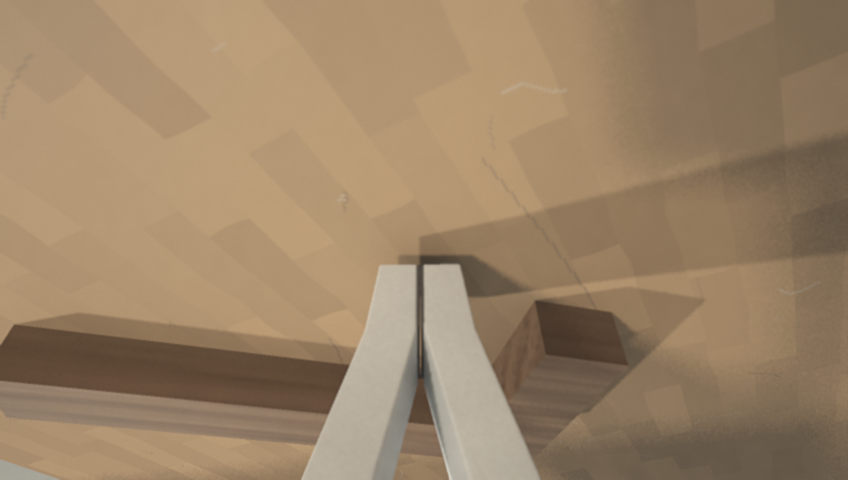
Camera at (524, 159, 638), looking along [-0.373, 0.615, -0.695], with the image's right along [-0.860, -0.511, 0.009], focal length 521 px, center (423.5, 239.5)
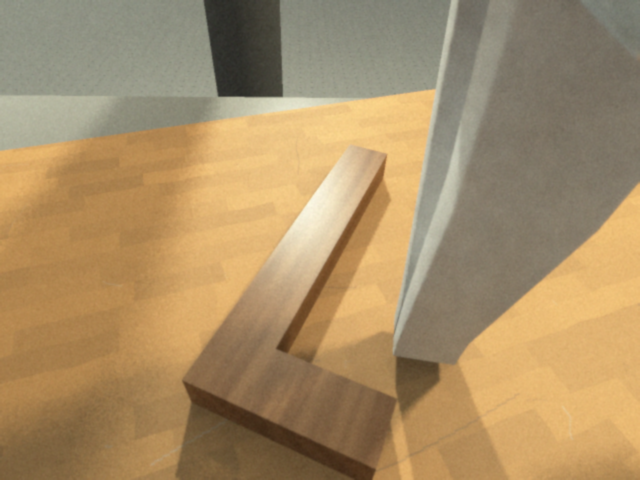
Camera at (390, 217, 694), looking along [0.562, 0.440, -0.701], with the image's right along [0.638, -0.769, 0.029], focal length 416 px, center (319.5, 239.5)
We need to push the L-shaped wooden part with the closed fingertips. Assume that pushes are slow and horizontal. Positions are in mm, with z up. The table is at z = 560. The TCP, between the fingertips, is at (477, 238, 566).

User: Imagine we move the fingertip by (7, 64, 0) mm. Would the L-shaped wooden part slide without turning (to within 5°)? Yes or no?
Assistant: No

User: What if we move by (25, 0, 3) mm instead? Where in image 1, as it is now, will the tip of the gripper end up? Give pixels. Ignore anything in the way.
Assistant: (311, 268)

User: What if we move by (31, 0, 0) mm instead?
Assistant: (286, 248)

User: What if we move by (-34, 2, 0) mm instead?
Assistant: (534, 342)
